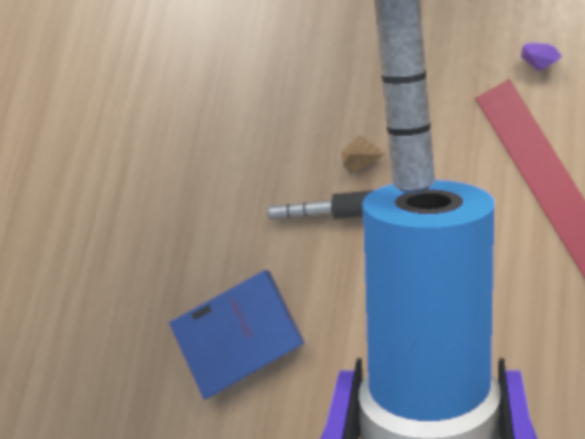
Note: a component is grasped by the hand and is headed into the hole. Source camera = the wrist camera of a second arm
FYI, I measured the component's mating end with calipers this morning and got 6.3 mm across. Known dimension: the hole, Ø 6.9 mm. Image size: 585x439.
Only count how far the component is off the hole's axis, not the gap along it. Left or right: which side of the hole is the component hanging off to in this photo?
left
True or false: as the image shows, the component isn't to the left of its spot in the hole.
False
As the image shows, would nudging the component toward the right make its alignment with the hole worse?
No
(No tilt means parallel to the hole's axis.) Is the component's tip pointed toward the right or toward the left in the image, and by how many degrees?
Toward the right, 4°
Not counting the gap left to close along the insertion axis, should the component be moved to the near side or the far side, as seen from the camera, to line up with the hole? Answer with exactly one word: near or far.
far
